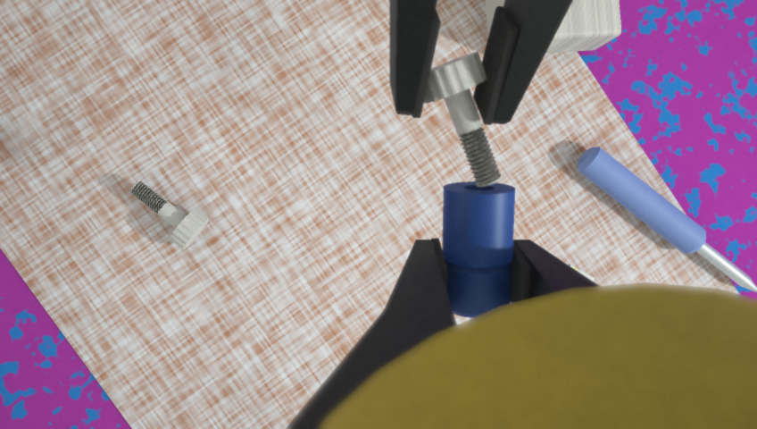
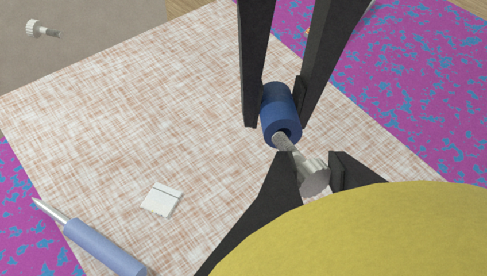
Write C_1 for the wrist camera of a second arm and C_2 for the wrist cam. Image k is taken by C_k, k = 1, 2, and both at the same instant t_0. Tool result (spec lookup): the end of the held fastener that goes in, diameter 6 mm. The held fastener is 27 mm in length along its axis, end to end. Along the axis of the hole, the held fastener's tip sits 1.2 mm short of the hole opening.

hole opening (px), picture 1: (479, 187)
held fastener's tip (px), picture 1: (489, 182)
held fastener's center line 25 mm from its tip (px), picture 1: (449, 74)
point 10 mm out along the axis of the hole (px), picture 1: (480, 142)
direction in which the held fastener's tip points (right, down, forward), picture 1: [0.37, 0.91, 0.21]
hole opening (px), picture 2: (283, 134)
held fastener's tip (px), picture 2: (277, 136)
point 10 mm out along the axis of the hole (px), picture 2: (287, 151)
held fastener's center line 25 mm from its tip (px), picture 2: (312, 179)
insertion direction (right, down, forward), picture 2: [-0.09, -0.64, 0.76]
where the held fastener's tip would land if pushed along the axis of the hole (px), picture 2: (277, 135)
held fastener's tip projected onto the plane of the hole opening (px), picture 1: (489, 187)
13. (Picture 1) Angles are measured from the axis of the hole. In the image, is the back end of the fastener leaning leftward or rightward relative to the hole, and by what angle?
Leftward, 21°
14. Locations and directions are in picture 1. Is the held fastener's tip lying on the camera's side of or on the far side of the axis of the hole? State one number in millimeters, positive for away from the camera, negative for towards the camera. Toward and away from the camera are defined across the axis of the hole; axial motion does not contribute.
0.8
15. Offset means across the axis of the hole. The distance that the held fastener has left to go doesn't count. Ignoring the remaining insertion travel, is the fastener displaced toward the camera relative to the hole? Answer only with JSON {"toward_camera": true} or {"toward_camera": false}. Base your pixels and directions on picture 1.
{"toward_camera": false}
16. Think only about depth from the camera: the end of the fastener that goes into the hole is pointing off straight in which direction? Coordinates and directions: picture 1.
Away from the camera
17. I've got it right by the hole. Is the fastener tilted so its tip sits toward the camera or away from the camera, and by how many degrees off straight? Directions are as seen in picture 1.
Tip away from the camera, 4°
